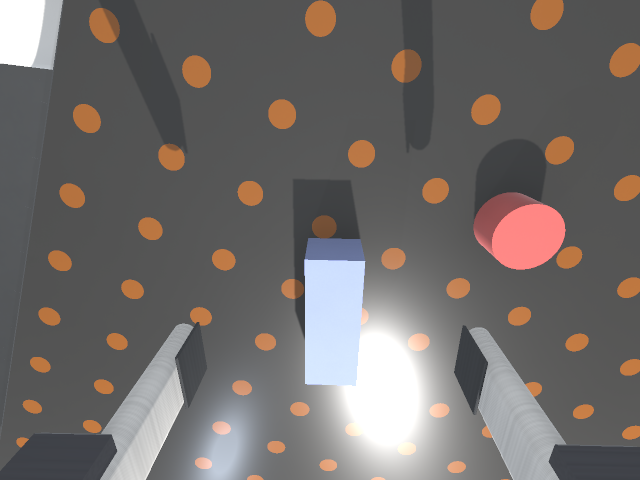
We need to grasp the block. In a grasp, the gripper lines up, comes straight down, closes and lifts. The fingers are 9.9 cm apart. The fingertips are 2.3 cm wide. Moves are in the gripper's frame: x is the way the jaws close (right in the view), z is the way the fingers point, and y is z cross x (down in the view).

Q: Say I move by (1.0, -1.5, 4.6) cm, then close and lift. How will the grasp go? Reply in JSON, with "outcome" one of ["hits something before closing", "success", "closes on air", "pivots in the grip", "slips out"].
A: {"outcome": "success"}
